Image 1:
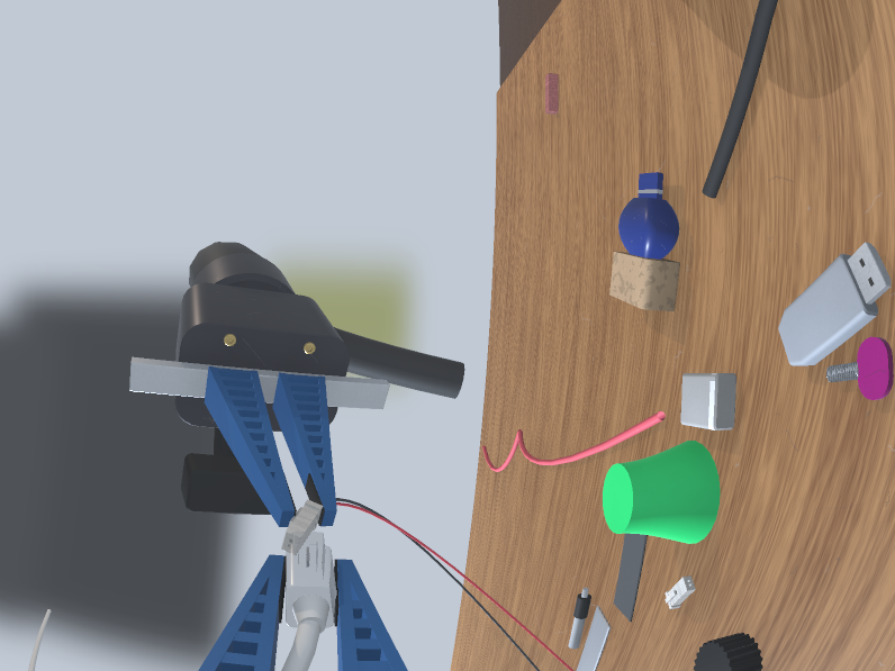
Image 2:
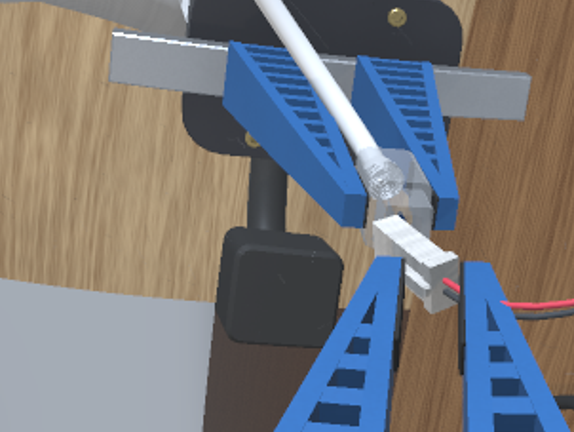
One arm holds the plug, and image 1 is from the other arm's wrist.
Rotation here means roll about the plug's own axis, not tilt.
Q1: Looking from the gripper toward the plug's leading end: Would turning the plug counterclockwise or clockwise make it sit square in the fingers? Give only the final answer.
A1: Clockwise
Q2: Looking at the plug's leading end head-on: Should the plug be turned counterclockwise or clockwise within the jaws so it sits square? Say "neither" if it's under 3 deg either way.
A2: Counterclockwise
